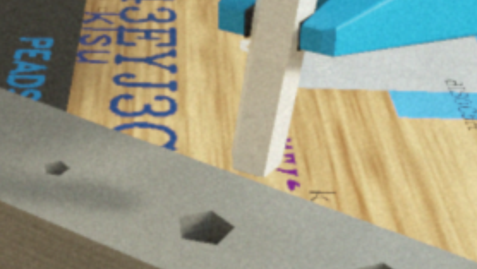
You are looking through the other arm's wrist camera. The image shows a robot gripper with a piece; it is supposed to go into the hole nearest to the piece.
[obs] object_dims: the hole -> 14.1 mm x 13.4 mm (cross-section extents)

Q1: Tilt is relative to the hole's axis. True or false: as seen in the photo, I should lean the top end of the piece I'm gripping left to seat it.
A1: True
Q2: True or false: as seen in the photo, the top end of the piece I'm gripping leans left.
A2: False
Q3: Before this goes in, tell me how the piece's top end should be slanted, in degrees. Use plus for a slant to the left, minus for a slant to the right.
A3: +4.2°
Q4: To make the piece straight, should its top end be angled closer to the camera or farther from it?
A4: It should be angled farther from the camera.
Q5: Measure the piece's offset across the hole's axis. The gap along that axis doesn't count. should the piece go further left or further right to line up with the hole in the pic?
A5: further left
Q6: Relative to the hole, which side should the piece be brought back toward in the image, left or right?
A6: Left
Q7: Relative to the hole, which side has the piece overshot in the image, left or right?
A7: Right
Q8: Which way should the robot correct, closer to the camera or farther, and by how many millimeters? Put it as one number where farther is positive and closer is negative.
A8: -5.3 mm
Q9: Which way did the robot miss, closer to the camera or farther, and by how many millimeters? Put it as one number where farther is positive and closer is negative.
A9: +5.3 mm
